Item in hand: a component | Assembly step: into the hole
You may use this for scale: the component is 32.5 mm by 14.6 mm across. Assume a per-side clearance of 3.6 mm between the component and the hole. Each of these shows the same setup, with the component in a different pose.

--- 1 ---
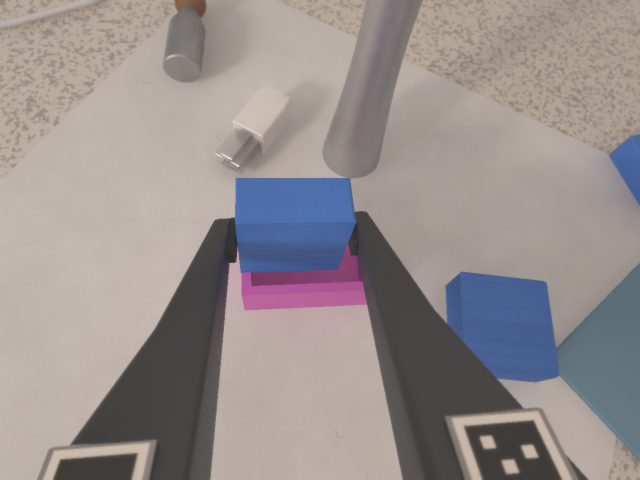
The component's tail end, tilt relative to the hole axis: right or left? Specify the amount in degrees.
0°
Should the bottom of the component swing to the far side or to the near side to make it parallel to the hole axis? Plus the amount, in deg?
Far side, 3°
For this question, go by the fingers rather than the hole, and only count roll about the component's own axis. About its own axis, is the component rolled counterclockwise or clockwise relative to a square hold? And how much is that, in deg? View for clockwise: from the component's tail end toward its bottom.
0°
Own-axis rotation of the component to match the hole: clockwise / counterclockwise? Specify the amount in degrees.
0°
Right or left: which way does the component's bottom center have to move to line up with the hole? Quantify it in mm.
Right, 7 mm
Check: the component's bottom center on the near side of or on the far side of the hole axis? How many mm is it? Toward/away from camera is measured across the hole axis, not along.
Near side, 1 mm
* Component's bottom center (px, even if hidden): [288, 252]
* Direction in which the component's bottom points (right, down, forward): [-0.11, 0.46, 0.88]

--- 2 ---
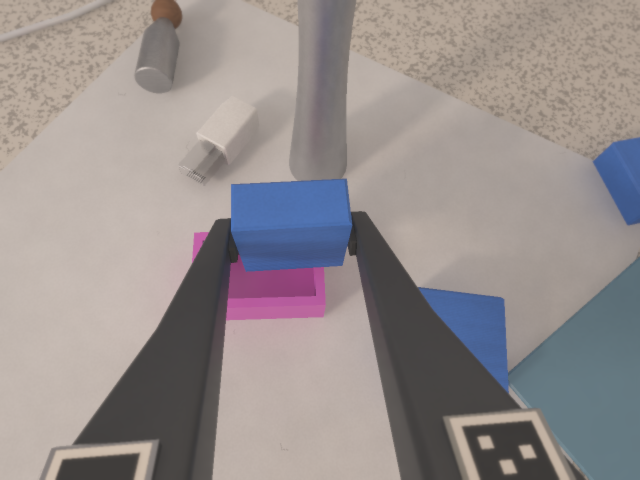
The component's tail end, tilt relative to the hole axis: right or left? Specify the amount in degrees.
0°
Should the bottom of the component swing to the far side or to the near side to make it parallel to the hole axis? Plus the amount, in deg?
0°
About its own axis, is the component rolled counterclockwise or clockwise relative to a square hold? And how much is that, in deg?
0°
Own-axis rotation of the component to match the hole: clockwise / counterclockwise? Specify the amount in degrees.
Clockwise, 2°
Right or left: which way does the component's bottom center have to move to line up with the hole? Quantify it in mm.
Left, 13 mm
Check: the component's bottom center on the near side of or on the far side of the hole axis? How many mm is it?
Far side, 2 mm
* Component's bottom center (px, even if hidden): [293, 249]
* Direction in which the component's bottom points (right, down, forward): [-0.03, 0.39, 0.92]

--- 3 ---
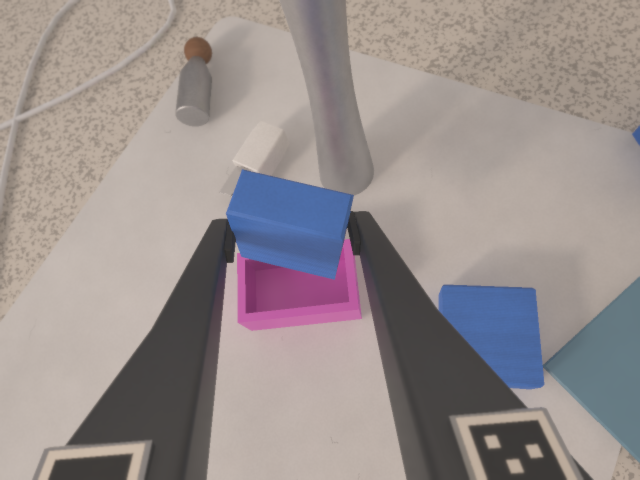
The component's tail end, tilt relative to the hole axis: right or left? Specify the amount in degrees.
Right, 11°
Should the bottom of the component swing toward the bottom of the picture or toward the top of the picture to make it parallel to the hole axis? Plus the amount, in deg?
Up, 2°
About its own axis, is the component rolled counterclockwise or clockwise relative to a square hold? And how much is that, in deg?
Clockwise, 18°
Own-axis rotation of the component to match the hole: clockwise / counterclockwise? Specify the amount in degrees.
Counterclockwise, 18°
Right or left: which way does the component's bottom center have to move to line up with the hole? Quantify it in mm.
Left, 4 mm
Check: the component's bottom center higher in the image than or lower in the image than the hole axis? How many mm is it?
Higher, 5 mm
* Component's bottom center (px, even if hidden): [293, 249]
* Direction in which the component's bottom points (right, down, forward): [-0.03, 0.39, 0.92]
